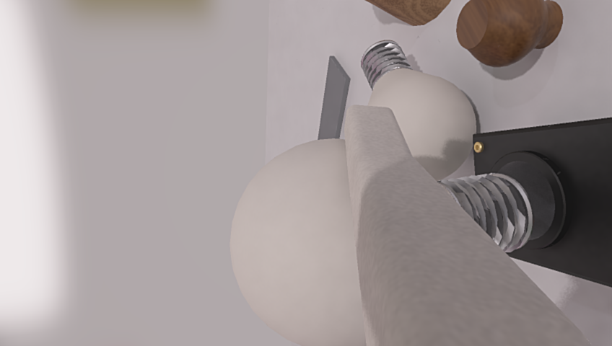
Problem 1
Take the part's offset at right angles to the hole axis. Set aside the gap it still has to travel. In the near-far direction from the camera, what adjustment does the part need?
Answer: Move it farther from the camera.

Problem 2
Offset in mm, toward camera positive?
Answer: 1 mm

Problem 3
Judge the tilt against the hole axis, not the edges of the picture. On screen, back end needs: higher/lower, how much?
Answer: Higher, 2°

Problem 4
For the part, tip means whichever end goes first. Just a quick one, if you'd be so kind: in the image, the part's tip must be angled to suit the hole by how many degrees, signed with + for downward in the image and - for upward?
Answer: +2°

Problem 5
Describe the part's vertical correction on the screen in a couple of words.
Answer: Move it up

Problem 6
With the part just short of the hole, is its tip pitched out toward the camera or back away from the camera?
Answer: Back away from the camera

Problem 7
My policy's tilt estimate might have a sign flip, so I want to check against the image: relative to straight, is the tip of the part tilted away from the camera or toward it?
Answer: The tip is tilted away from the camera.
